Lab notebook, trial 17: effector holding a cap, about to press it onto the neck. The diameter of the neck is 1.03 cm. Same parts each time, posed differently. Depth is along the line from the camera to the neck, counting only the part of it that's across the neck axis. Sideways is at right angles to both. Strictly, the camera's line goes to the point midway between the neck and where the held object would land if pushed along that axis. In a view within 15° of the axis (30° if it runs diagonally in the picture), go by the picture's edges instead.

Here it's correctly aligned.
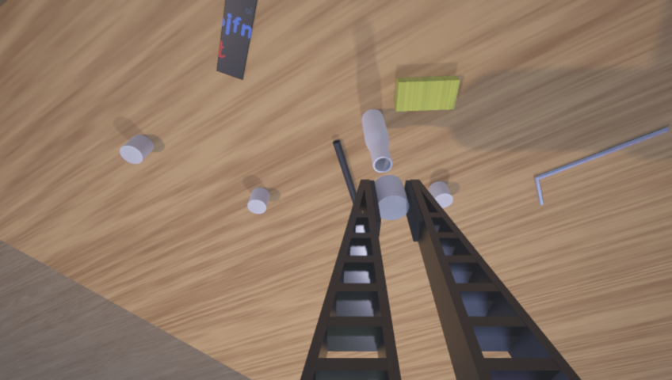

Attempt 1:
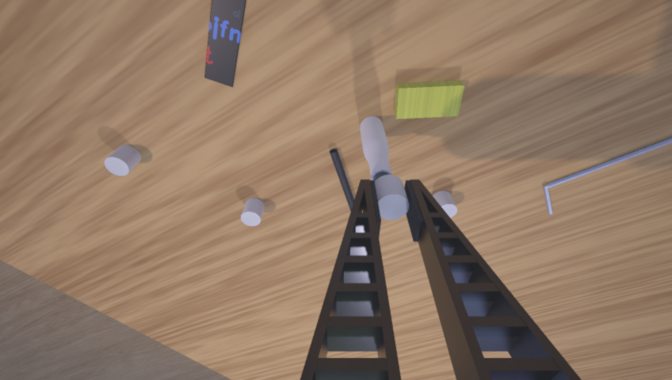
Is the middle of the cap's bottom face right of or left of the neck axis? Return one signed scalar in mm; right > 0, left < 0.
+2
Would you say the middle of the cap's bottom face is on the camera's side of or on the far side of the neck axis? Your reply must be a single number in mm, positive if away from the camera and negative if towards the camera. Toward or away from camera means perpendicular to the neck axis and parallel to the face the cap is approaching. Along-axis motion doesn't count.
+2
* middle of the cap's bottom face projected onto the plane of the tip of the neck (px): (386, 180)

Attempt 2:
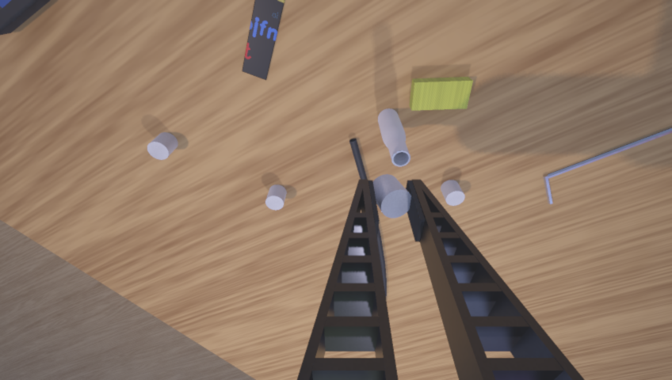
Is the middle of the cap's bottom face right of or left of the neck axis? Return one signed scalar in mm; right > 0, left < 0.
-12
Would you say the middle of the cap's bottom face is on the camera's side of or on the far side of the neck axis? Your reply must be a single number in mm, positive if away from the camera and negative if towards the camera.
-5
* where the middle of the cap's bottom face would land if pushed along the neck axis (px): (377, 157)

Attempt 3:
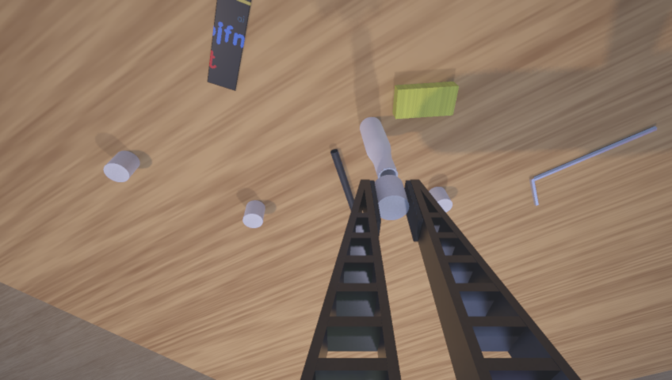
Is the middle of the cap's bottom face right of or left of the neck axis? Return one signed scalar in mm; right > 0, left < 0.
-2
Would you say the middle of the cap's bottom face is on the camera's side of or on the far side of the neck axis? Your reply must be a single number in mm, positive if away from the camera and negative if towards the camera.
-3
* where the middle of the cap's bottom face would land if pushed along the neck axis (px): (383, 173)

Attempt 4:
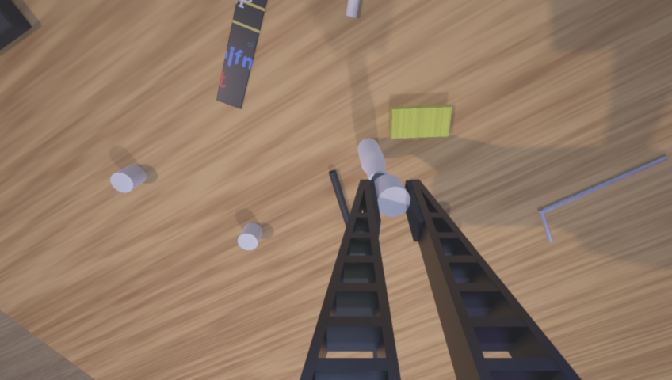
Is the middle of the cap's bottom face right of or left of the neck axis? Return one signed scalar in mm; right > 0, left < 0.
+2
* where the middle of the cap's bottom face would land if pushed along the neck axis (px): (384, 180)

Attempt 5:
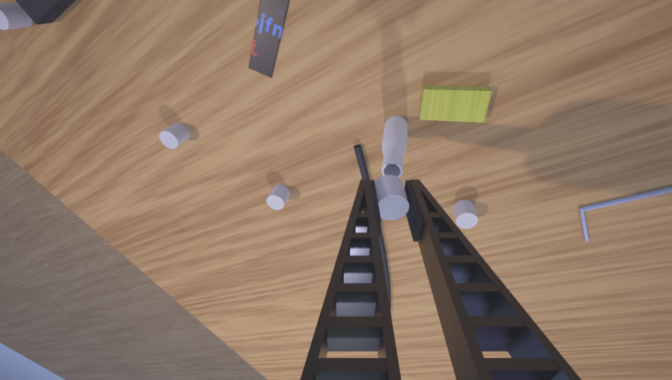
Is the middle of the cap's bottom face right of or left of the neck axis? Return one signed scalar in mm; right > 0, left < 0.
-1
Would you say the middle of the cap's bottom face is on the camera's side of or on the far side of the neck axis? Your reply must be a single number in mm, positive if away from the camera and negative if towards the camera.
+1
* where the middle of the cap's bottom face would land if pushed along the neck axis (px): (389, 173)

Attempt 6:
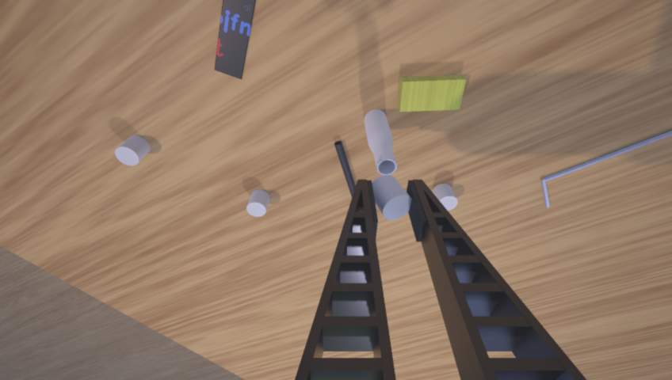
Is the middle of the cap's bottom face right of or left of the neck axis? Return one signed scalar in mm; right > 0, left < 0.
-4
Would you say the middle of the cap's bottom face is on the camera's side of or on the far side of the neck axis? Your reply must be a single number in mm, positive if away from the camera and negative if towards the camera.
+1
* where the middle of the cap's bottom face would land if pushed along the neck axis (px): (379, 170)

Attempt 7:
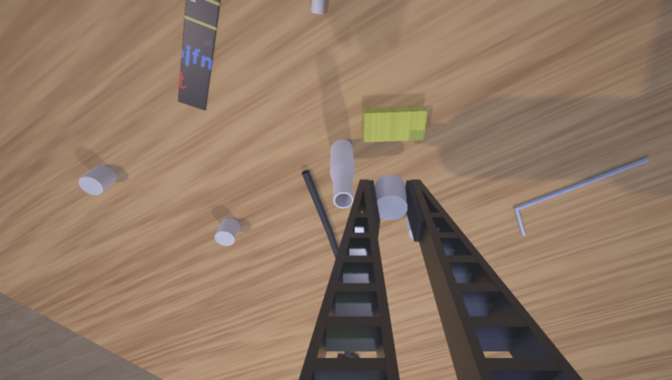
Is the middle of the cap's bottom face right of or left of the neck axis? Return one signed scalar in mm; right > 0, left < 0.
+23
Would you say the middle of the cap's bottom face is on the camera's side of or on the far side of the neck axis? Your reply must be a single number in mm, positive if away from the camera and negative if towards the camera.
-6
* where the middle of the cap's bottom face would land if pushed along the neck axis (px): (389, 184)
